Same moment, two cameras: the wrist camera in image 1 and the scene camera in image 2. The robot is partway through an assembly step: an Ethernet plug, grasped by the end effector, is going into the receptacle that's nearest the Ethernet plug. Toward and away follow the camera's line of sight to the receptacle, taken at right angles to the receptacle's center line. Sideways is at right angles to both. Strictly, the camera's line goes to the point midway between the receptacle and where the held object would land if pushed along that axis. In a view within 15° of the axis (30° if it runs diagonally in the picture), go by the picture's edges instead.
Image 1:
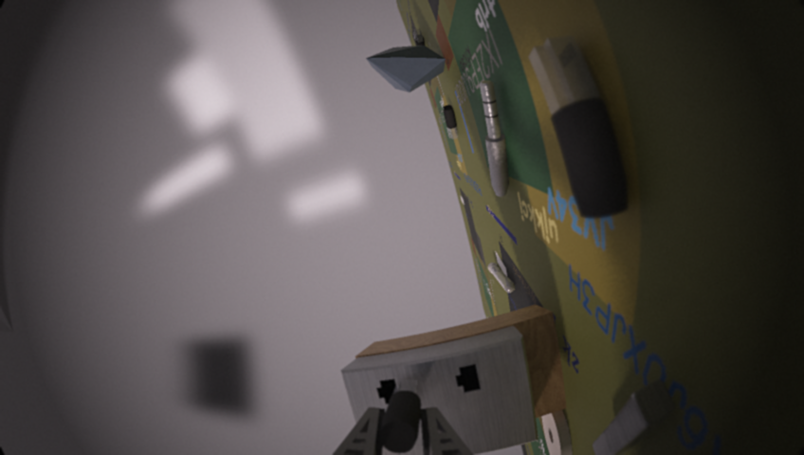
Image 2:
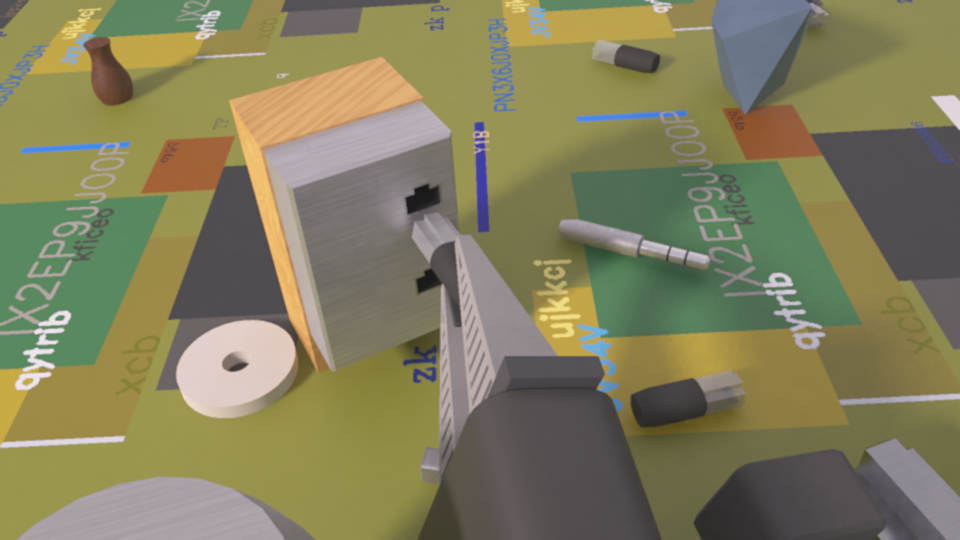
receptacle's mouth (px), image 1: [390, 391]
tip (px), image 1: [409, 391]
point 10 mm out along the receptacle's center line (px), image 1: [384, 401]
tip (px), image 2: [428, 226]
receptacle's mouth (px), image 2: [423, 200]
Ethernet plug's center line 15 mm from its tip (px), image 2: [449, 254]
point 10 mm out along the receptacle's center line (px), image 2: [436, 216]
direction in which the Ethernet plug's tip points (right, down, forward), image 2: [-0.47, -0.63, 0.62]
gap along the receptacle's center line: 2.5 mm
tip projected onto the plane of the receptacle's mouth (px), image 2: [425, 222]
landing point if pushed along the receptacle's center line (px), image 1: [410, 389]
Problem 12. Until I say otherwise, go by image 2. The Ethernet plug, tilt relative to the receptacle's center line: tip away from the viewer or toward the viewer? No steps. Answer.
toward
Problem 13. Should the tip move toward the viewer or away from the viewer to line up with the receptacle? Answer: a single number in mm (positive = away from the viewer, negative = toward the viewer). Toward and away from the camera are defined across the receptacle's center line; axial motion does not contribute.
-8.1
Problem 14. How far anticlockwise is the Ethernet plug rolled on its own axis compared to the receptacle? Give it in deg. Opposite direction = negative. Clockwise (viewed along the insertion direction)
-13.0
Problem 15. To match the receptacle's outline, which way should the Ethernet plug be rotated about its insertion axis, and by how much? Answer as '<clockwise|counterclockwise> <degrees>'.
counterclockwise 13.0
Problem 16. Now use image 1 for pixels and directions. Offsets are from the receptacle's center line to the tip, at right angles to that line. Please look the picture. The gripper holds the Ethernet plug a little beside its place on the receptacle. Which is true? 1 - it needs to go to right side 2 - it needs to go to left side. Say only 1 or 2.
2
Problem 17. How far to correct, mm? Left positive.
7.1 mm
